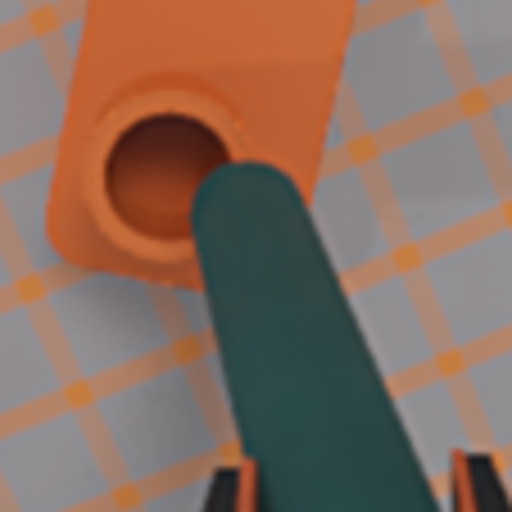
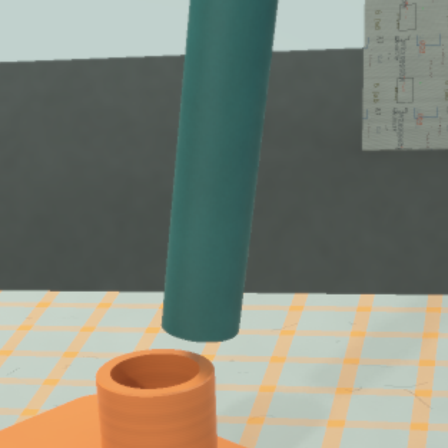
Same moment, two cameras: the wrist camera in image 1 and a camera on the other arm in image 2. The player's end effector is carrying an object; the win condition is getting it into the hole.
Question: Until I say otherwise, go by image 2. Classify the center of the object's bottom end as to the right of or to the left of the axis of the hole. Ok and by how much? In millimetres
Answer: Right, 11 mm
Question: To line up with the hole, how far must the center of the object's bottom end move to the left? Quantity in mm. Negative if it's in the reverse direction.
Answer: 11
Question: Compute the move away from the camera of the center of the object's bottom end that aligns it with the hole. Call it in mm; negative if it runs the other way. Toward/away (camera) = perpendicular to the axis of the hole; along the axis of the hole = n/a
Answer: -7
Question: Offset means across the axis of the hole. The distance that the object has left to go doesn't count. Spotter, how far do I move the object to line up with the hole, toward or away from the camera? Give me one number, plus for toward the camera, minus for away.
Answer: +7 mm
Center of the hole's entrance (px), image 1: (169, 177)
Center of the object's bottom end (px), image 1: (247, 216)
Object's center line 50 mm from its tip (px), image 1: (286, 333)
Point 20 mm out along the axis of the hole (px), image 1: (168, 199)
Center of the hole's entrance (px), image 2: (154, 370)
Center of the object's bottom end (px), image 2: (200, 327)
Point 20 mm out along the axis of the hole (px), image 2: (150, 289)
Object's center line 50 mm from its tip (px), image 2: (222, 112)
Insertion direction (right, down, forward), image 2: [0.09, 0.87, 0.48]
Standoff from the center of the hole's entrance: 7 mm
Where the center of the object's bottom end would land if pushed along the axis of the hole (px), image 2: (201, 356)
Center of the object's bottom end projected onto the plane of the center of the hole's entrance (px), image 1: (245, 207)
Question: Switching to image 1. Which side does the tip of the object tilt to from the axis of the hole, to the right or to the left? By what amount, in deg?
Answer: Left, 3.3°
